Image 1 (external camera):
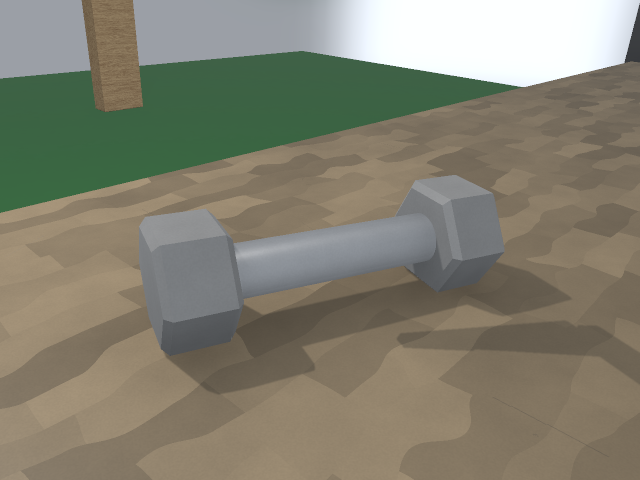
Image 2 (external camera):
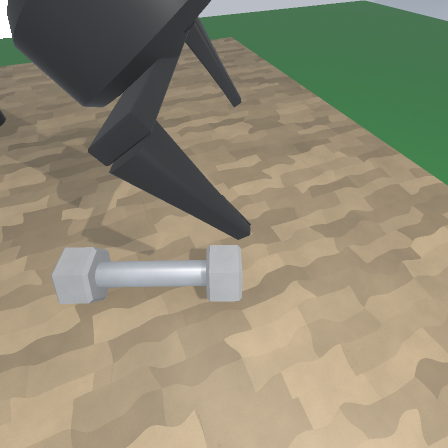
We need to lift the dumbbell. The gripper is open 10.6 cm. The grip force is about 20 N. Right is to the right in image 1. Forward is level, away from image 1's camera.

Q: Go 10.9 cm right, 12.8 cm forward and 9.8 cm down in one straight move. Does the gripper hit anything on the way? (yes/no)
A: no
